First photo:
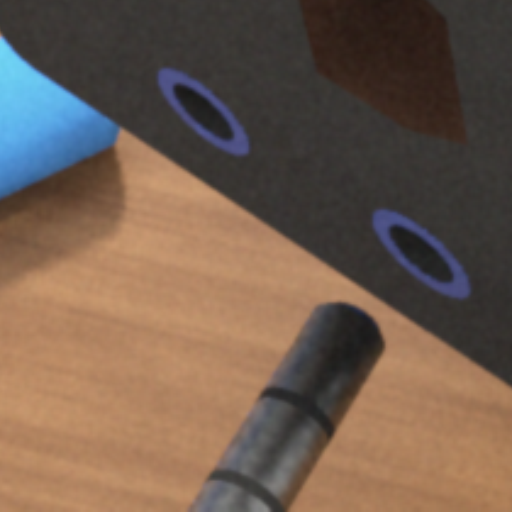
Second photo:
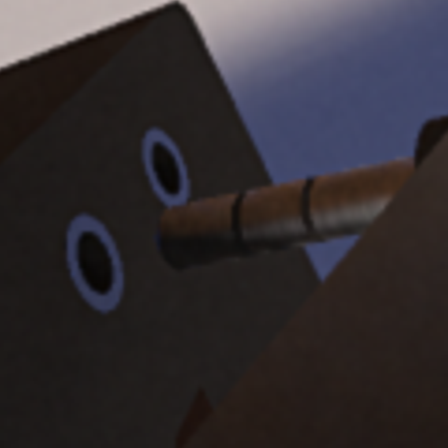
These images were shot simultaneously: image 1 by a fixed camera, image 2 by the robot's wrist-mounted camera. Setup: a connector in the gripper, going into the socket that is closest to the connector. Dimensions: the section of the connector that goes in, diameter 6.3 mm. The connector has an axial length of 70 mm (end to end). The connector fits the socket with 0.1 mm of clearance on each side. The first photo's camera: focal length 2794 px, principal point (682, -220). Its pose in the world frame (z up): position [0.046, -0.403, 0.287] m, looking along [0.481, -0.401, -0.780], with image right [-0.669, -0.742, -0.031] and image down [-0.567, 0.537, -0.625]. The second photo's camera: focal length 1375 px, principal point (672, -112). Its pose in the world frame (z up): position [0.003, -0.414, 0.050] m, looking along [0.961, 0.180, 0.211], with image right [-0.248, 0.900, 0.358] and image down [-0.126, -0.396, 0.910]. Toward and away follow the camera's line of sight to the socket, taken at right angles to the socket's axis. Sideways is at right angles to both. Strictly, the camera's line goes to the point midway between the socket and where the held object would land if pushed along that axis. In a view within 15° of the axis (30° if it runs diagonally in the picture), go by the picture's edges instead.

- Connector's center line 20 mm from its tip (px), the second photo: (349, 203)
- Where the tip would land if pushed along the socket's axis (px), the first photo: (417, 248)
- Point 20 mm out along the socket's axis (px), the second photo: (279, 191)
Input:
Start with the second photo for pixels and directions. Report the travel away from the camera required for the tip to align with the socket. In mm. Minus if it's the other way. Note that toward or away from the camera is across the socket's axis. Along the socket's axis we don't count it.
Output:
0
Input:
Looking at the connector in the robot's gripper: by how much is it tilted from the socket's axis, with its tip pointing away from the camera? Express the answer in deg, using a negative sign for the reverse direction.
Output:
10
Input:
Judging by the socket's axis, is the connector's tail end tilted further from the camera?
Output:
No
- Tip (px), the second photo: (169, 239)
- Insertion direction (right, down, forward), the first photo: [0.58, -0.64, 0.49]
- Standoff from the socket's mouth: 8 mm
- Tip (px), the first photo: (355, 320)
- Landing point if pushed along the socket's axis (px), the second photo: (98, 266)
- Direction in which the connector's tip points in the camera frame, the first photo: [0.41, -0.66, 0.63]
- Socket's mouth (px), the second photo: (95, 262)
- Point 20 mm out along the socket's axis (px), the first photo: (254, 447)
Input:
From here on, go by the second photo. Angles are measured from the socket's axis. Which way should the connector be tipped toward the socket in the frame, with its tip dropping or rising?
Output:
dropping
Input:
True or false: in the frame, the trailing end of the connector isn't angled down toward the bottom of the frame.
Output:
False
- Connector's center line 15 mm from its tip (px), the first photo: (257, 479)
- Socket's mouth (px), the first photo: (421, 253)
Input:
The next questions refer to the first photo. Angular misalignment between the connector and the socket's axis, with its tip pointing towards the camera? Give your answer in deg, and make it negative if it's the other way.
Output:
-9
